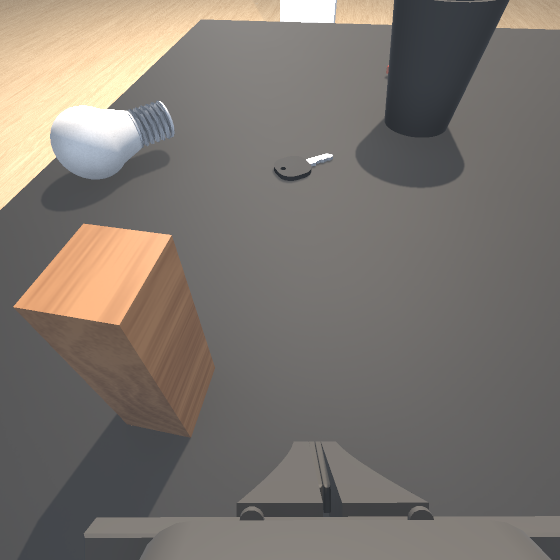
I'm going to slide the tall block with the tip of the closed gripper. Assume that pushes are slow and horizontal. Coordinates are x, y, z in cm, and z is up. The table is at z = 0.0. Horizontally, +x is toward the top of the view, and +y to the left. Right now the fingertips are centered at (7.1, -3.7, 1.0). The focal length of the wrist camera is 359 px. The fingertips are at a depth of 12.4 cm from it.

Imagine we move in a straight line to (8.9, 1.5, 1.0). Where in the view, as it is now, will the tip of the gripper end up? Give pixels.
(173, 401)

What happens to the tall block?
It slides, and turns clockwise by about 35° (seen from above).
